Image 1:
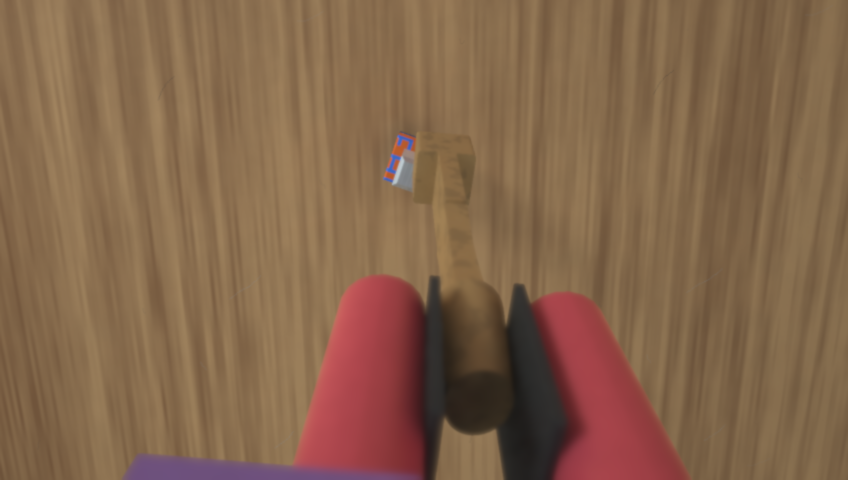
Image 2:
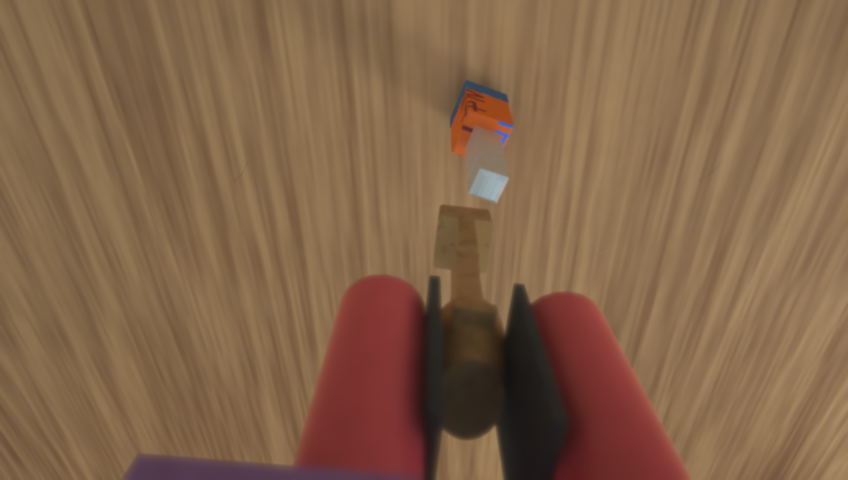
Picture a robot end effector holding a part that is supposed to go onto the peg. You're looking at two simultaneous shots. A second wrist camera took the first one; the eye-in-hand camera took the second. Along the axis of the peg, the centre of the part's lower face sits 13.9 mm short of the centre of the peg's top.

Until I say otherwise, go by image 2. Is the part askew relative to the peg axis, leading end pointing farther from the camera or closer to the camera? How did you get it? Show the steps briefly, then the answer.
If it were straight, the part would be seen about 33° from end-on
It's seen about 15° from end-on
Its tail end leans 33 - 15 = 18° closer to the camera, so its leading end points farther from the camera
Answer: Farther
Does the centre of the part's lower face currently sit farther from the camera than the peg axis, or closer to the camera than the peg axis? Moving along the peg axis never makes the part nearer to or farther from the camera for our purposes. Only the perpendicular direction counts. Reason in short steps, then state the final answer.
Leading end at [462, 231], peg at [488, 188]
Gap along the axis ≈ 13.9 mm
Pushed straight on, it lands at [460, 206]
Its miss has a component of 15.3 px farther from the camera
Scale that way ≈ 2.87 px/mm
Offset = 15.3 / 2.87 = 5.3 mm
Answer: Farther
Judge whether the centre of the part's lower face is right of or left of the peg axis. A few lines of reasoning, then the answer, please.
Leading end at [462, 231], peg at [488, 188]
Gap along the axis ≈ 13.9 mm
Pushed straight on, it lands at [460, 206]
Its miss has a component of 29.2 px left
Scale that way ≈ 3.33 px/mm
Offset = 29.2 / 3.33 = 8.8 mm
Answer: Left
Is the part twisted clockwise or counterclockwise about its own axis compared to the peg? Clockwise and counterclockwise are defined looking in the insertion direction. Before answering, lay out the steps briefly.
Across its leading end, its midline runs from [437, 228] to [487, 234]
Matched to the peg, that would run from [438, 222] to [485, 239]
So it's rolled about 14° counterclockwise
Answer: Counterclockwise
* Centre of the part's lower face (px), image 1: [440, 158]
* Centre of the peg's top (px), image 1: [411, 175]
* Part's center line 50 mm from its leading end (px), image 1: [456, 257]
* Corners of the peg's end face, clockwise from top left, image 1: [404, 161], [426, 168], [418, 190], [396, 183]
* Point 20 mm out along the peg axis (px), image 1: [410, 184]
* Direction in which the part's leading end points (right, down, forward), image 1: [-0.03, -0.51, 0.86]
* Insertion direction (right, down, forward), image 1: [-0.01, -0.22, 0.98]
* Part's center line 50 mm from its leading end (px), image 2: [464, 297]
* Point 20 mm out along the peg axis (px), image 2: [493, 224]
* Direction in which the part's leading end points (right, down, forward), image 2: [0.05, -0.28, 0.96]
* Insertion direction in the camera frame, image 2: [0.03, -0.56, 0.83]
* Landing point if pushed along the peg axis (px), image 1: [438, 154]
